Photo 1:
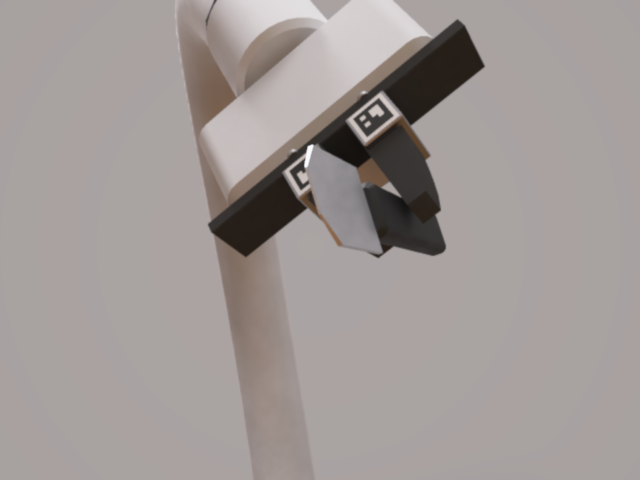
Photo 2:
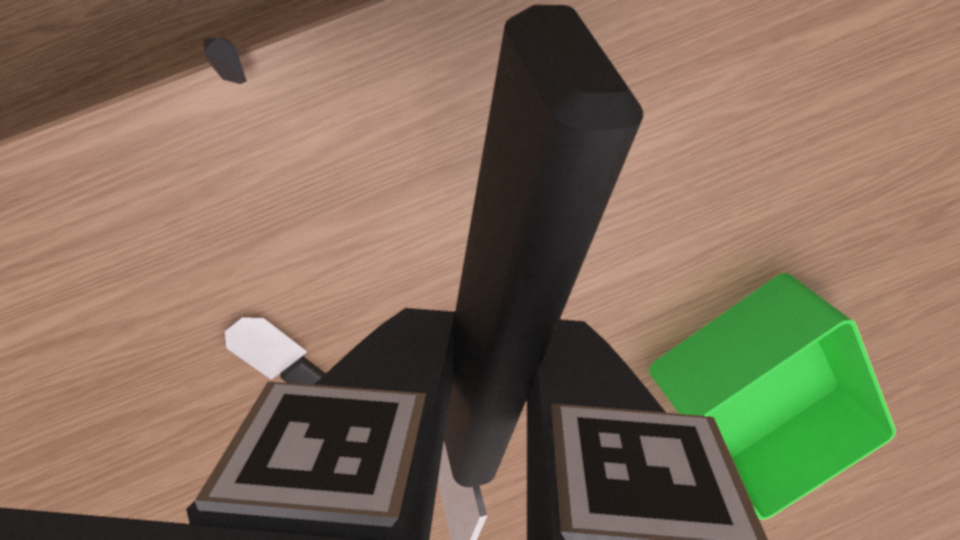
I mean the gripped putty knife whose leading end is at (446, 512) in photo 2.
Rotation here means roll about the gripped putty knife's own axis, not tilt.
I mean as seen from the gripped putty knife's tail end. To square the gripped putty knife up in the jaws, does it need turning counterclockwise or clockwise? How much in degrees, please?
Clockwise, 19.1°

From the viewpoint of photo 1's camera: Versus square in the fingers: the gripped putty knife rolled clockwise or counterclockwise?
Clockwise

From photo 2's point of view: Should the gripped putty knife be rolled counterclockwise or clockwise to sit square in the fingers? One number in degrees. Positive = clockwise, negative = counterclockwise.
+19.1

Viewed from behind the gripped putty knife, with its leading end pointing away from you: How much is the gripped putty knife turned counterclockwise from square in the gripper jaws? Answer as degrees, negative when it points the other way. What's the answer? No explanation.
+19.1
